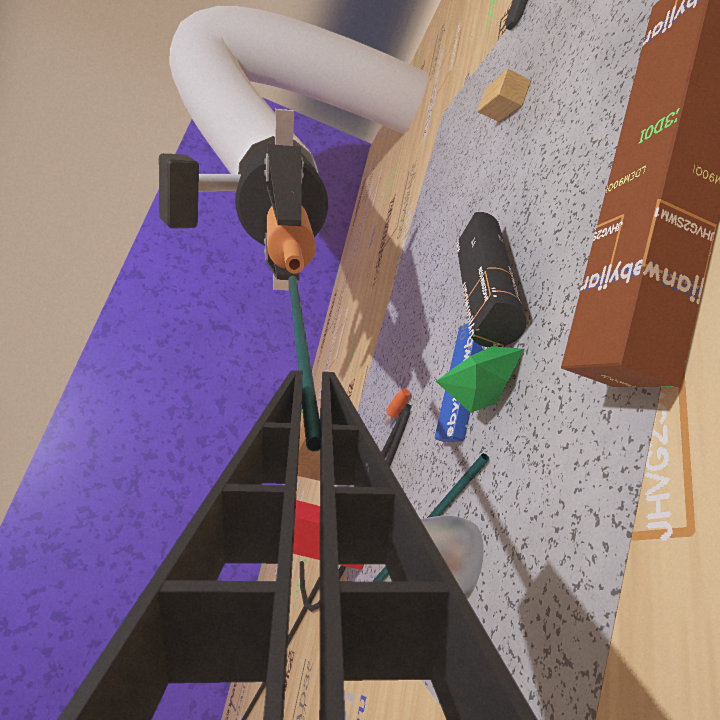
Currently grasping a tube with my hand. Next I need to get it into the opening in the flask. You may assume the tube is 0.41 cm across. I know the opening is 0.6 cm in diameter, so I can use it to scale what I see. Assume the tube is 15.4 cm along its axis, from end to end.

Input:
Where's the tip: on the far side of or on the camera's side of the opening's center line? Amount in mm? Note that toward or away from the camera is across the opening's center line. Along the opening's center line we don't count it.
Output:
far side, 2 mm

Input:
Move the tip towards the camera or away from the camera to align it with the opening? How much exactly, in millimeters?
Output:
towards, 2 mm

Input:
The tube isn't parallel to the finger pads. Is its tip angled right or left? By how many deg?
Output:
left, 4°

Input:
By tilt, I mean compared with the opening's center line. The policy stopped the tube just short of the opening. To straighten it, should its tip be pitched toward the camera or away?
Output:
Its tip should be pitched toward the camera.

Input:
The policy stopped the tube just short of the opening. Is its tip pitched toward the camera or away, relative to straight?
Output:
Its tip is pitched away from the camera.
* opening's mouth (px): (294, 264)
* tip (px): (292, 279)
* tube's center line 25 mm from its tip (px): (294, 293)
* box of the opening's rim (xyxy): [288, 258, 300, 270]
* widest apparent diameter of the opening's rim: 12 px
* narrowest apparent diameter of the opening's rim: 11 px
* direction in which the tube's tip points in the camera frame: [-0.15, -0.38, 0.91]
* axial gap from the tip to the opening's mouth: 17 mm
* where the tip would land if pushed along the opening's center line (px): (291, 269)
